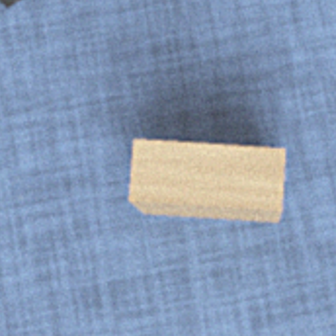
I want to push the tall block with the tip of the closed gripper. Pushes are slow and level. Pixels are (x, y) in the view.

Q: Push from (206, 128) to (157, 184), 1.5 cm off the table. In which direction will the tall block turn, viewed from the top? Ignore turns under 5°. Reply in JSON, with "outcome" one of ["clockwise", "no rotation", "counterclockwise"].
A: {"outcome": "counterclockwise"}
